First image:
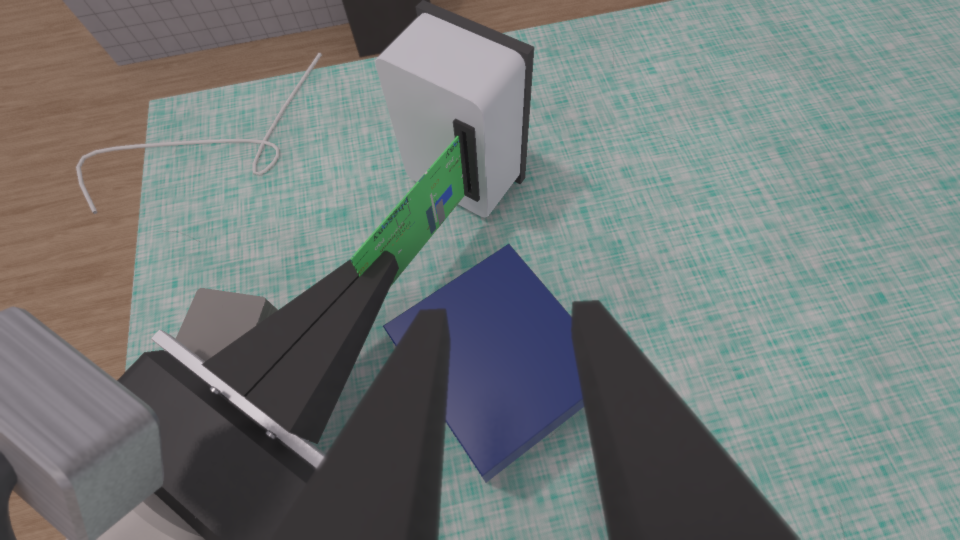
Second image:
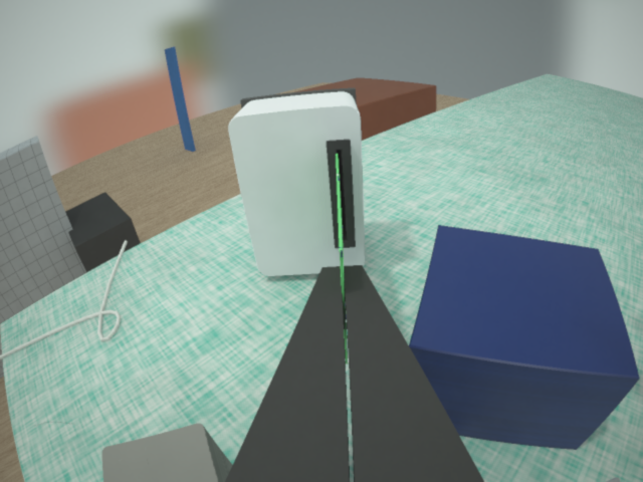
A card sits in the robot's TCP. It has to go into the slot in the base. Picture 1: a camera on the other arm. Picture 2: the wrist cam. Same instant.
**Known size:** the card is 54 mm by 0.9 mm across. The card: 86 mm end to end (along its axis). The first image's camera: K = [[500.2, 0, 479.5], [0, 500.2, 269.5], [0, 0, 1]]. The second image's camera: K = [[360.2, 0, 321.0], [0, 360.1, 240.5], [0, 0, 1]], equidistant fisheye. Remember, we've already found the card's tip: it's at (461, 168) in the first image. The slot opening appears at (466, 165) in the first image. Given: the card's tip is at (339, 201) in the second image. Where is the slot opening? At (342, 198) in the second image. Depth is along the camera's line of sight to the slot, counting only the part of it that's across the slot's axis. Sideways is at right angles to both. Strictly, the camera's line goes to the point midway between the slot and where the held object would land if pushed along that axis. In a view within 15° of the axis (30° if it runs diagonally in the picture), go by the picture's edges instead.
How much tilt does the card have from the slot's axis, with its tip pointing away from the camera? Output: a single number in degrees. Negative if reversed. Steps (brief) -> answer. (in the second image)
Tip at (339, 201)
50 mm back along its center line: (342, 255)
If it were straight, that would be at (343, 256)
The difference has a component of 0.9 px toward the camera
At about 1.94 px/mm, that's 0.9 / 1.94 = 0.5 mm
Its tail end leans asin(0.5 / 50) = 1° that way, so its tip points away from the camera
Answer: 1
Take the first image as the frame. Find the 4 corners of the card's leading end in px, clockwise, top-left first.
(457, 137), (459, 138), (464, 194), (463, 193)
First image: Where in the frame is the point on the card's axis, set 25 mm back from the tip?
(435, 199)
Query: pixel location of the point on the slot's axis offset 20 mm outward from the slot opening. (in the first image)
(446, 190)
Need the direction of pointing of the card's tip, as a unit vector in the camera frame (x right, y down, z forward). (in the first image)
[0.56, -0.75, 0.35]
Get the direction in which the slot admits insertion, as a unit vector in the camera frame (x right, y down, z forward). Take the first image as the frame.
[0.55, -0.76, 0.34]
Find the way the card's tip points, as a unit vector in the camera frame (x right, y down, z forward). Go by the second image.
[0.02, -0.54, 0.84]
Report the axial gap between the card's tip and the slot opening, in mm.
3.1
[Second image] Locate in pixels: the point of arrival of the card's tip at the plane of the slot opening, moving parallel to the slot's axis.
(339, 198)
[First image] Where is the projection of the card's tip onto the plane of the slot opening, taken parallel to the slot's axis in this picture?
(464, 164)
